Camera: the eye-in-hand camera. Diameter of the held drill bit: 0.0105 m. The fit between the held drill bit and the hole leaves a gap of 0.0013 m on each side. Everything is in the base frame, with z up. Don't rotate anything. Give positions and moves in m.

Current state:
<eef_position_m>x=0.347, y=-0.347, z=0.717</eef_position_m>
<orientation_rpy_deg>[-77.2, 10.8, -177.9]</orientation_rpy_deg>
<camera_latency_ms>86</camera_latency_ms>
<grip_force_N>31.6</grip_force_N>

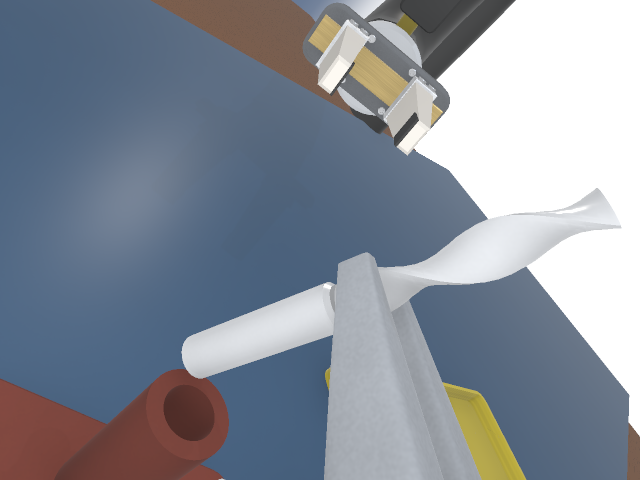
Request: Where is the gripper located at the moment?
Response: x=0.347, y=-0.347, z=0.717
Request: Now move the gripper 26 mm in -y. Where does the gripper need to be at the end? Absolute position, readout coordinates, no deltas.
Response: x=0.347, y=-0.373, z=0.717
